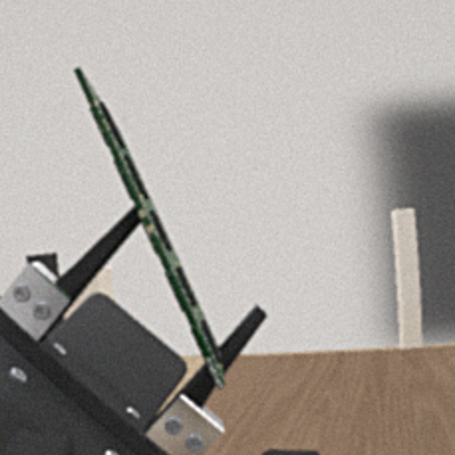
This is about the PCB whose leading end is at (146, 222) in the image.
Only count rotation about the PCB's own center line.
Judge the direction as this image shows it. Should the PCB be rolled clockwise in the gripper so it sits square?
No
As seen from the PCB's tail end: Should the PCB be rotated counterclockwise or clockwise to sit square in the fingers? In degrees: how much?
25° clockwise
